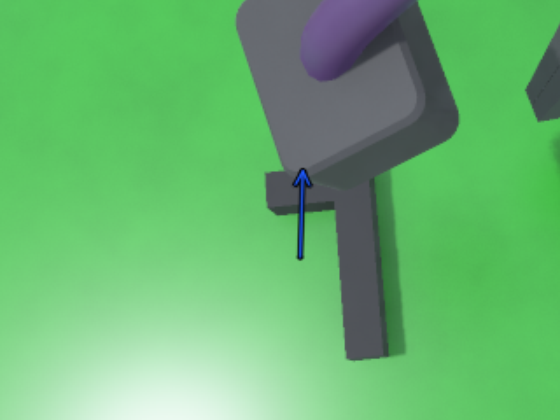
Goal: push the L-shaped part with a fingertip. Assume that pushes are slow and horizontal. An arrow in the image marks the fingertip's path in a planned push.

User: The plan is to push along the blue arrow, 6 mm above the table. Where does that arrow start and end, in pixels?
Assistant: From (300, 257) to (302, 171)

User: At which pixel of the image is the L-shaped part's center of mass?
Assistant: (345, 243)

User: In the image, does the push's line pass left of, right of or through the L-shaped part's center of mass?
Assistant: Left of it

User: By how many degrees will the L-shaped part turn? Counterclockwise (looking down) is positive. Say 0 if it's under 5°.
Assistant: -13
